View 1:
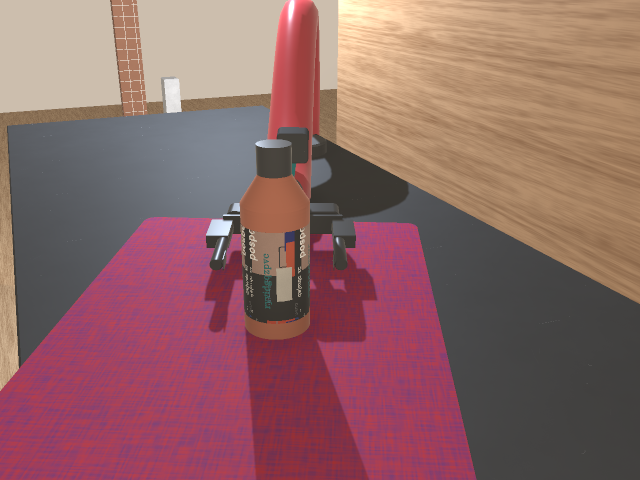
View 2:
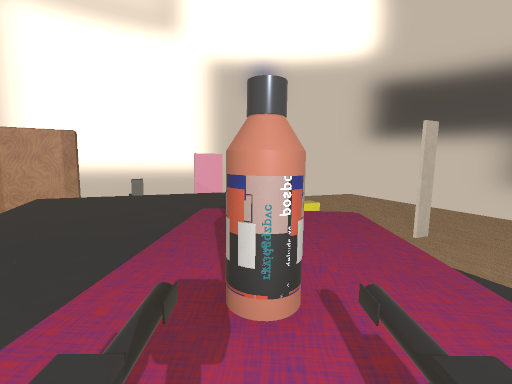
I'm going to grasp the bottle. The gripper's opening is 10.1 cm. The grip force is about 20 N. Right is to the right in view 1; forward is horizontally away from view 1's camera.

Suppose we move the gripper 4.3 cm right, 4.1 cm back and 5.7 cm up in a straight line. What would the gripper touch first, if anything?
The bottle
